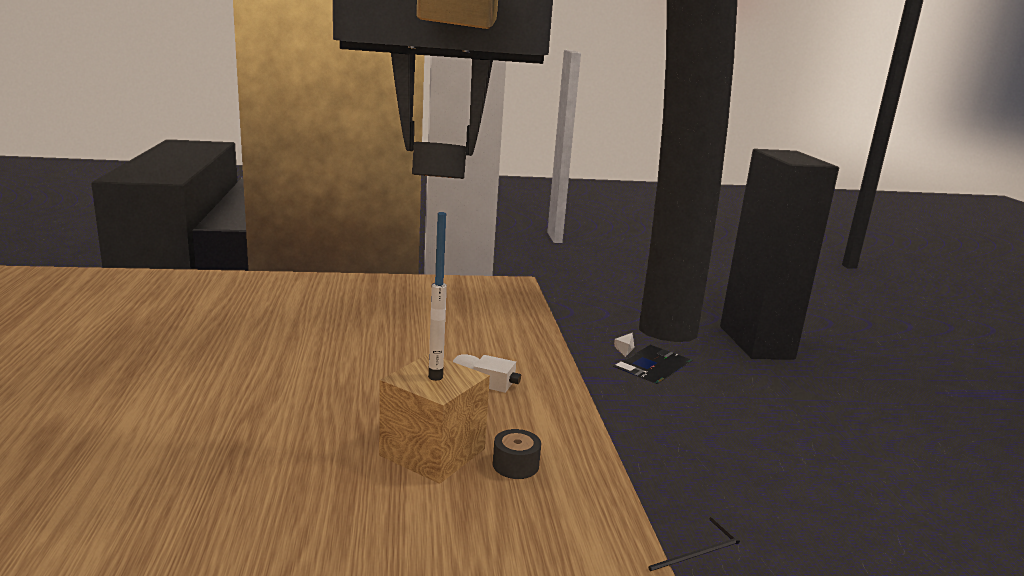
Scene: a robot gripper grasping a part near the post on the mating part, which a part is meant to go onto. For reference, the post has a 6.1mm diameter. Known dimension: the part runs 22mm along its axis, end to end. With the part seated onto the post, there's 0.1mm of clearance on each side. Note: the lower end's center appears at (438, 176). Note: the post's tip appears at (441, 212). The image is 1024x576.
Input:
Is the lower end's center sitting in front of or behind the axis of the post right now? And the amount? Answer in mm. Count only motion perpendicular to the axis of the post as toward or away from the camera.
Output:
Can't tell exactly from this view: probably between 1.0 mm in front and 10.0 mm behind. A closer look or another angle would help.
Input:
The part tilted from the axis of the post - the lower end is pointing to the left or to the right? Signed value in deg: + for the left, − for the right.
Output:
2.0
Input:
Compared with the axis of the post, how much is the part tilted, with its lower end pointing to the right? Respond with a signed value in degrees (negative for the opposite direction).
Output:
-2.0
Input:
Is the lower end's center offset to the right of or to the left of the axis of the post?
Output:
left
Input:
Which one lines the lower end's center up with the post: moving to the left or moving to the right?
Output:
right
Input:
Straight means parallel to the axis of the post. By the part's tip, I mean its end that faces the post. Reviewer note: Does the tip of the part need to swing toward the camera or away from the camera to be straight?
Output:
The tip needs to swing 12.9° away from the camera.
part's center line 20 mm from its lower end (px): (440, 147)
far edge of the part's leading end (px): (438, 176)
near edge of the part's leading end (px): (438, 176)
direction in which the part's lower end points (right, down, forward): [-0.08, 0.99, 0.13]
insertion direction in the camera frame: [-0.07, 0.93, 0.35]
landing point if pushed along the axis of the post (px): (436, 211)
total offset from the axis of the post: 5.1 mm
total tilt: 13.1°
